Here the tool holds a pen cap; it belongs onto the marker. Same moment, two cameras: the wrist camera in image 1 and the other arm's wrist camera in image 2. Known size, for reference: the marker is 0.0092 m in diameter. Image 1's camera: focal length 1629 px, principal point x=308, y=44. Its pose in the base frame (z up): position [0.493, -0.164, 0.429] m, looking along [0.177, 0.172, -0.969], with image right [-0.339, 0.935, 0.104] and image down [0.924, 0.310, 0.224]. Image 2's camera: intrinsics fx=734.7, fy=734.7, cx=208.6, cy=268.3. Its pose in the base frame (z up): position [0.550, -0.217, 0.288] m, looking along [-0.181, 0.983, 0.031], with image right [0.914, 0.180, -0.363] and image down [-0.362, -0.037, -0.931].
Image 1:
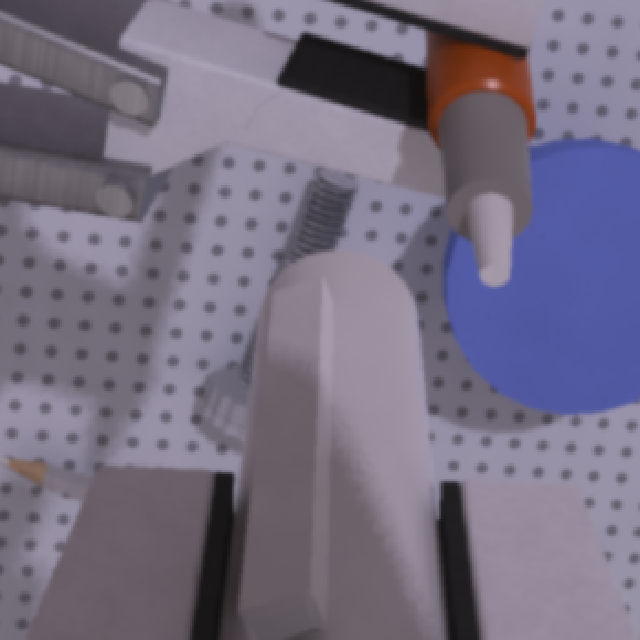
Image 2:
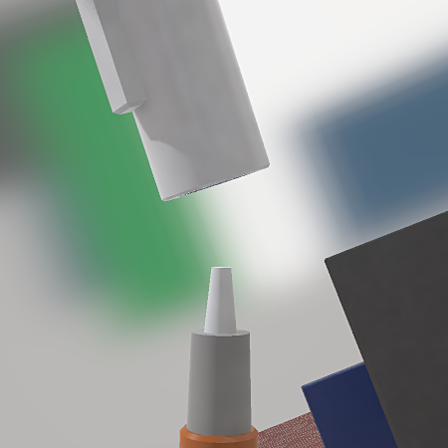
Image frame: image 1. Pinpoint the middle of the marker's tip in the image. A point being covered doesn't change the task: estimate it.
x=494, y=275
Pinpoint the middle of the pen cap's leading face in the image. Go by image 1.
x=338, y=323
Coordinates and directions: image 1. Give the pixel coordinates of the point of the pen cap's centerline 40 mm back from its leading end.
x=334, y=597
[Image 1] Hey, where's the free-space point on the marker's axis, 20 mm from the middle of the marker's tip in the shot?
x=508, y=441
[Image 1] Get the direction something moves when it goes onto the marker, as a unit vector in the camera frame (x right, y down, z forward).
[0.04, -0.56, 0.83]
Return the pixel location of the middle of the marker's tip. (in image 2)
x=221, y=267
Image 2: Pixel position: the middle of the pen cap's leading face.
x=216, y=184
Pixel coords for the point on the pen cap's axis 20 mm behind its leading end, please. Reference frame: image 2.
x=163, y=20
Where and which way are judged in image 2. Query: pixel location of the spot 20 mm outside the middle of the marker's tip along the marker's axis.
x=223, y=123
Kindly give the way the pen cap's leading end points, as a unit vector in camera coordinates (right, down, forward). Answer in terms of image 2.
[0.31, 0.95, 0.09]
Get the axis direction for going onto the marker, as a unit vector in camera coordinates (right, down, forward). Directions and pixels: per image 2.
[-0.01, 1.00, 0.05]
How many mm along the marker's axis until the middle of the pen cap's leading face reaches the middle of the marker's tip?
10.5 mm
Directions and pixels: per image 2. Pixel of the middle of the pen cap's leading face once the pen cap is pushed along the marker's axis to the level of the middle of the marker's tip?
x=215, y=272
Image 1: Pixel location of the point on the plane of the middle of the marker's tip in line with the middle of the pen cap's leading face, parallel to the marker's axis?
x=341, y=241
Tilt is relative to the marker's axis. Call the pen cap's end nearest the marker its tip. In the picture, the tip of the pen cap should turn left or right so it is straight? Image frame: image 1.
right
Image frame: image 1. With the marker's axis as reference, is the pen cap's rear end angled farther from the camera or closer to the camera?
closer
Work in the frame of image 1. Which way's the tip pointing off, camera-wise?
Away from the camera.
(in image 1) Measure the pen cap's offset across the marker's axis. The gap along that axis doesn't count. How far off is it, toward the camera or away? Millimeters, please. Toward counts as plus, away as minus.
+4.4 mm
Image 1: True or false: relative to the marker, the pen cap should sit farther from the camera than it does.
True
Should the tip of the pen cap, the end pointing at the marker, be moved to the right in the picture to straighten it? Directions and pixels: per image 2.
No
